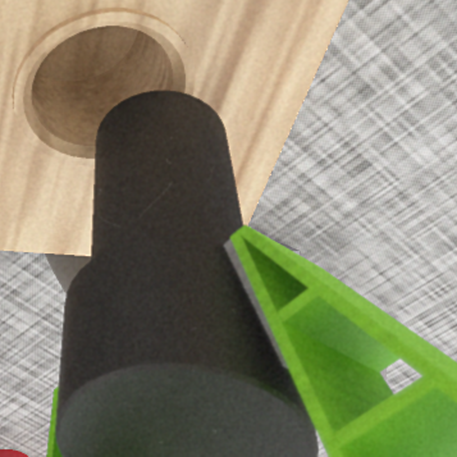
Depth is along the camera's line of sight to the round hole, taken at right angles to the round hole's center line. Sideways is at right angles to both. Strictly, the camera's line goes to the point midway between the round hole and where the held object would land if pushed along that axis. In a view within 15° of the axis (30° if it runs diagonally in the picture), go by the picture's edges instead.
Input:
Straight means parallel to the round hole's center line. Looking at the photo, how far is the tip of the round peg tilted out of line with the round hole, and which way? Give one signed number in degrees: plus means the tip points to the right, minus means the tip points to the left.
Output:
12°
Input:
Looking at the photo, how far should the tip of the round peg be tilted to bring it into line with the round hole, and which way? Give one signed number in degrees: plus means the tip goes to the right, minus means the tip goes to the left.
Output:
-12°
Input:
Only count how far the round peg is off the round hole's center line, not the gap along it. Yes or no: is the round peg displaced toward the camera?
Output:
No
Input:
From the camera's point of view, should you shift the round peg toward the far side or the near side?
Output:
The near side
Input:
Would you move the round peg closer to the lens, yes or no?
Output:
Yes
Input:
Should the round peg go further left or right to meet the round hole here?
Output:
left
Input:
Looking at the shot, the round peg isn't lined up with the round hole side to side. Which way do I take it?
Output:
Left
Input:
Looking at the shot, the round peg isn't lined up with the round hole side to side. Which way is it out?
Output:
Right
